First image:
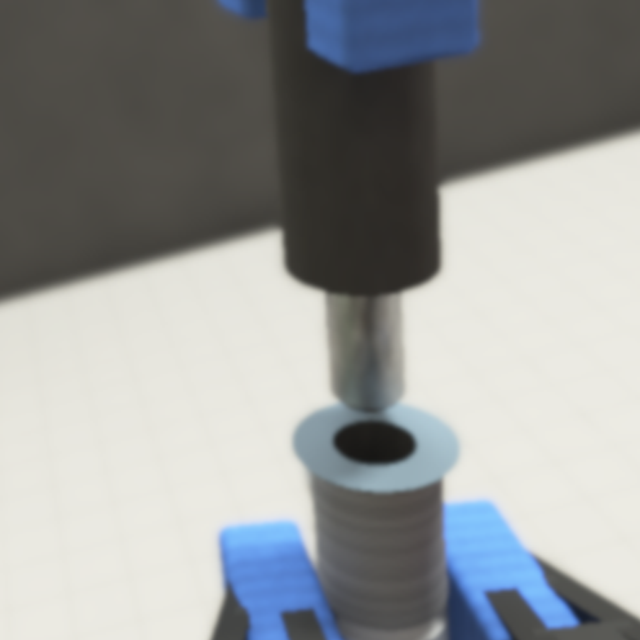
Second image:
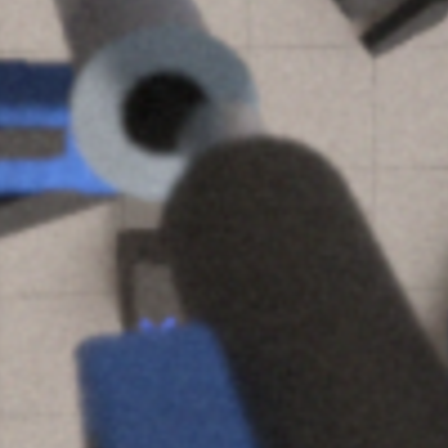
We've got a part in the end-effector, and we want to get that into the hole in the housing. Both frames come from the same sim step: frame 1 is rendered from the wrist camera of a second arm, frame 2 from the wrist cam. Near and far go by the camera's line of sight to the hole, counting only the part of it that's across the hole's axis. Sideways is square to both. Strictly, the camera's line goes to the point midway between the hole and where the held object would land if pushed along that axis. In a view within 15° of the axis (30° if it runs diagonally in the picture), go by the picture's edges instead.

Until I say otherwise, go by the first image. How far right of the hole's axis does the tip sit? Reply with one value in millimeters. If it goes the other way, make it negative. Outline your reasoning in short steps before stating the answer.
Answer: Tip at x=367, y=398, hole at x=374, y=442
Gap along the axis ≈ 1.7 mm
Pushed straight in, it lands at x=368, y=418
Its miss has a component of 4.2 px left
Scale that way ≈ 14.18 px/mm
Offset = 4.2 / 14.18 = 0.3 mm
Final answer: -0.3

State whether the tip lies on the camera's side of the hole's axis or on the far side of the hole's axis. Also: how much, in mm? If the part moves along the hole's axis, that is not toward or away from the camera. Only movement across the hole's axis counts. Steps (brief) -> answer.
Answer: The first image: tip at x=367, y=398, hole at x=374, y=442
The second image: tip at x=220, y=135, hole at x=165, y=113
Let g be the gap along the axis, d the offset away from the first image's camera, and s the offset to the right in the first image
s ≈ -0.3 mm
In the first image it looks 3.1 mm out along the axis: 0.84 g + 0.54 d = 3.1
In the second image it looks 2.7 mm across the axis (right is positive): 0.78 d - 0.63 s = 2.7
Solving: g = 1.6 mm, d = 3.2 mm
Final answer: Far side, 3.2 mm
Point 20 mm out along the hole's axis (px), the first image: x=361, y=181
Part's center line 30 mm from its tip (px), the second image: x=343, y=429
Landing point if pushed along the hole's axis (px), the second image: x=215, y=123

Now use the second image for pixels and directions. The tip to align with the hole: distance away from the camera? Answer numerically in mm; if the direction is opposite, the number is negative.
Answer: -1.8

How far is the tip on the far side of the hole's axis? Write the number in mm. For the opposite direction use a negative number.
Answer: +1.8
